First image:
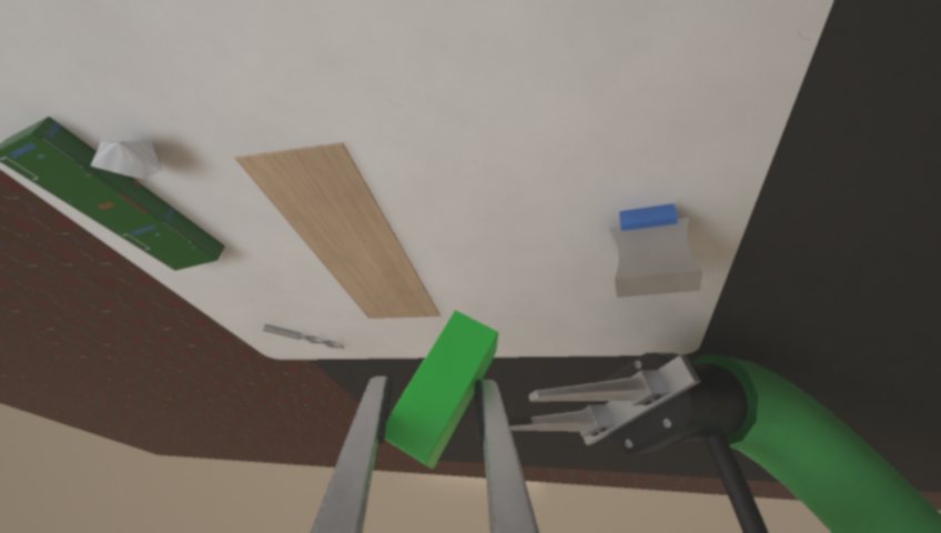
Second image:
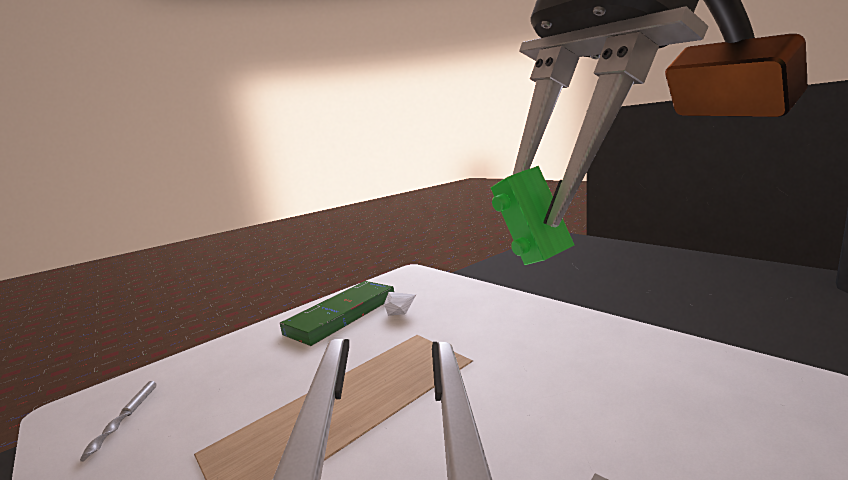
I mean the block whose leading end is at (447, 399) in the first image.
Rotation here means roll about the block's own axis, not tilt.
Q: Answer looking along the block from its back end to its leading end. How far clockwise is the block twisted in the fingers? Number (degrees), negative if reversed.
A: 29
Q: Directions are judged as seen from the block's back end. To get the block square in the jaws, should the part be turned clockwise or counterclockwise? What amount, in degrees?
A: Counterclockwise, 29°
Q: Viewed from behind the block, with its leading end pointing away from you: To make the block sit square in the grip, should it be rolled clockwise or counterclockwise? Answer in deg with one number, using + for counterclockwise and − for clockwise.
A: 29
